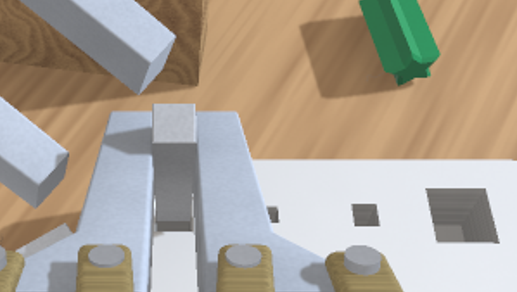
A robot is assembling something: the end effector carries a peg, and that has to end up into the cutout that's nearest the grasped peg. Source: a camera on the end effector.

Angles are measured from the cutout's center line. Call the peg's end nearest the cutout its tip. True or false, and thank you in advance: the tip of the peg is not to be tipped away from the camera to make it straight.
True
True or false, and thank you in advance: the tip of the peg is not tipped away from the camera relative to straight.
False
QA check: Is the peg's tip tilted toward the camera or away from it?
The tip is tilted 11° away from the camera.
